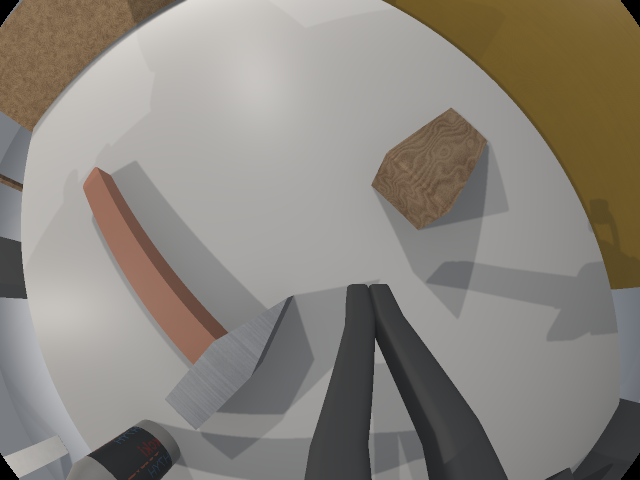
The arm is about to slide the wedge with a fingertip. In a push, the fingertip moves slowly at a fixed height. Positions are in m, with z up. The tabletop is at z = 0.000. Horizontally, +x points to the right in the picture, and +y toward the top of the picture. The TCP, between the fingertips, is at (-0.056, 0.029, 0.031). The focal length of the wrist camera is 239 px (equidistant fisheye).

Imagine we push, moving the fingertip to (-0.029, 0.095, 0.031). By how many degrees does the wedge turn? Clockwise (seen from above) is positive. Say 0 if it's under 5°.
7
